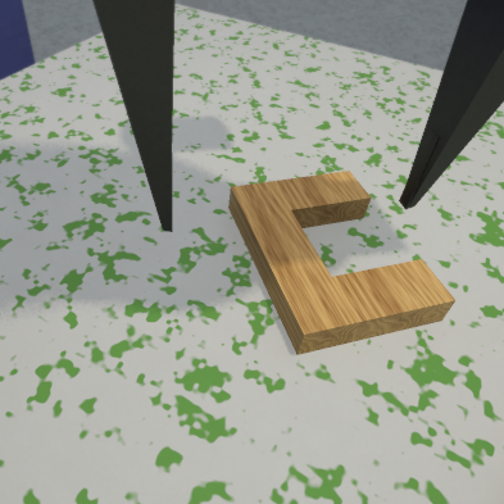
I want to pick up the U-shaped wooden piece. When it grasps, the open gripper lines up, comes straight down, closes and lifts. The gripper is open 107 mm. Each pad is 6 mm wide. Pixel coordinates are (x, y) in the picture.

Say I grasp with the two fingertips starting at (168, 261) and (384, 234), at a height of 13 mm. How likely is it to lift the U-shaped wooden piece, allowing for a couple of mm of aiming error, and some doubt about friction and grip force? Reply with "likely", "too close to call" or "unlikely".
too close to call
